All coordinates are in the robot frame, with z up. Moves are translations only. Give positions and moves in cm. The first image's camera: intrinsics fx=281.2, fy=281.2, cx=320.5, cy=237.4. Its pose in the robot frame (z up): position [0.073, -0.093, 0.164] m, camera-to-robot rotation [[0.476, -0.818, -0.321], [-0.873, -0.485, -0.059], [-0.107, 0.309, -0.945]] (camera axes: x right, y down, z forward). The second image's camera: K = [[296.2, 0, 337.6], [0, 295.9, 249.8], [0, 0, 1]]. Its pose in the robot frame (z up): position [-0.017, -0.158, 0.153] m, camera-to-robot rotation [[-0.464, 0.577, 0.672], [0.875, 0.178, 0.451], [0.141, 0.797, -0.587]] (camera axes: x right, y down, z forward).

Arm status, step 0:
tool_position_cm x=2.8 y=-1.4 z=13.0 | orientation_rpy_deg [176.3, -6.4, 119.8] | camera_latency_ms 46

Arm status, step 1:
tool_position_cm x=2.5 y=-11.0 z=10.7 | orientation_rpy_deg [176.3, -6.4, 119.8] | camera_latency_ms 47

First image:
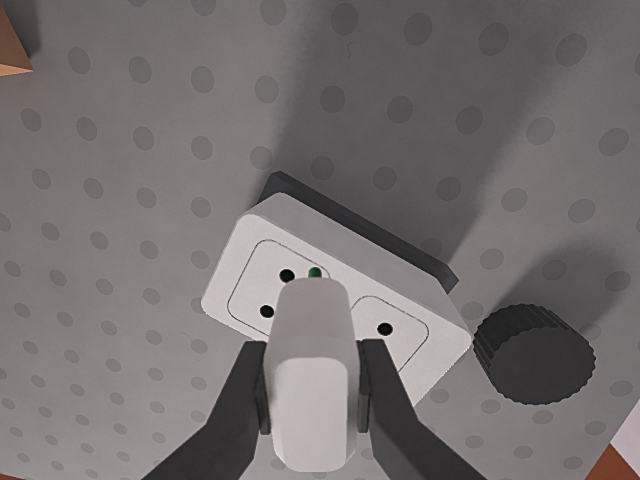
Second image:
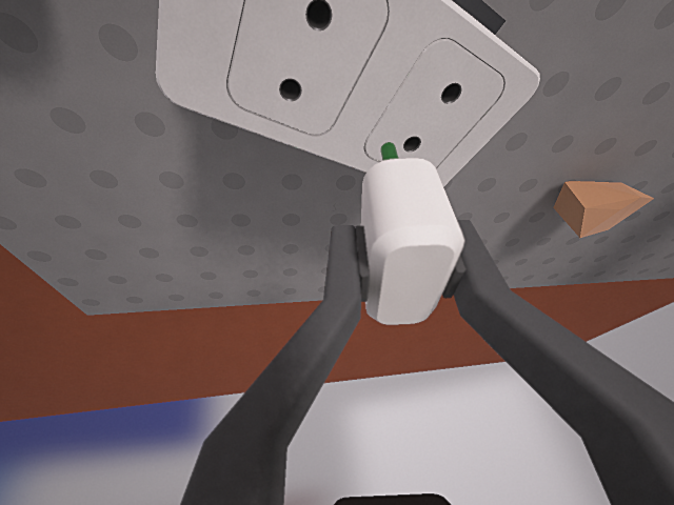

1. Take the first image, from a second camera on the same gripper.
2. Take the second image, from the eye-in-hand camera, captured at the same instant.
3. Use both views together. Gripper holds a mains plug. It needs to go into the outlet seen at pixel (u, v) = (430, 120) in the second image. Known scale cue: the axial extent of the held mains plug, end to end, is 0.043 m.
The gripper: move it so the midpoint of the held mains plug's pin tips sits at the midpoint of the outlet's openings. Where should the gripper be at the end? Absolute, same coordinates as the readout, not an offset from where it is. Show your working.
Now at x=2.5 y=-11.0 z=10.7
Move by x=-1.6 y=1.2 z=-1.5
x: 2.5 - 1.6 = 0.9
y: -11.0 + 1.2 = -9.8
z: 10.7 - 1.5 = 9.2
So: x=0.9 y=-9.8 z=9.2
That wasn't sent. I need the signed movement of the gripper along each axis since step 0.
x=-0.3 y=-9.6 z=-2.3
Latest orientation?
[176.3, -6.4, 119.8]
